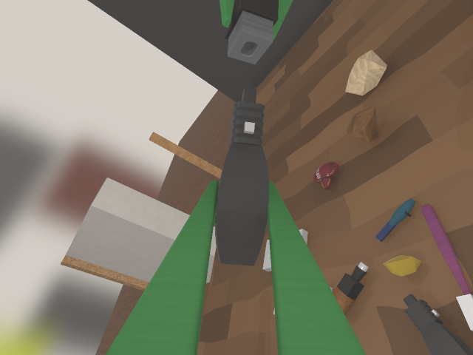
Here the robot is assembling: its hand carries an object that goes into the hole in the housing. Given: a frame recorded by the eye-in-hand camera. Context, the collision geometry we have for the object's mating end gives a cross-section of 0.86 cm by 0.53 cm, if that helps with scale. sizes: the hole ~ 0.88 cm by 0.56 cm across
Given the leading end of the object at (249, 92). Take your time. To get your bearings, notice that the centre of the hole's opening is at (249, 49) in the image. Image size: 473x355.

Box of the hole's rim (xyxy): [240, 42, 257, 56]
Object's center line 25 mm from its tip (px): (244, 149)
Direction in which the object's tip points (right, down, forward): [0.08, -0.97, 0.21]
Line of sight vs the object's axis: 60°
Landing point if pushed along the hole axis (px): (251, 47)
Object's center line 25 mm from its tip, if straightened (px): (246, 149)

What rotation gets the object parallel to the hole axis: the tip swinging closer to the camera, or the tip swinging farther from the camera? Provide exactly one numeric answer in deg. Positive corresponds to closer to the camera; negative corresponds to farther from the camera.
1

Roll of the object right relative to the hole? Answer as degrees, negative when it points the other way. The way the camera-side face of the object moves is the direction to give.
-15

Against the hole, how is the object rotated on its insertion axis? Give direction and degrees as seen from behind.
Anticlockwise 15°

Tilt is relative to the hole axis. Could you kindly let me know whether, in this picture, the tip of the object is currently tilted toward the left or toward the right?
The tip is tilted toward the right.

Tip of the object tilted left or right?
Right
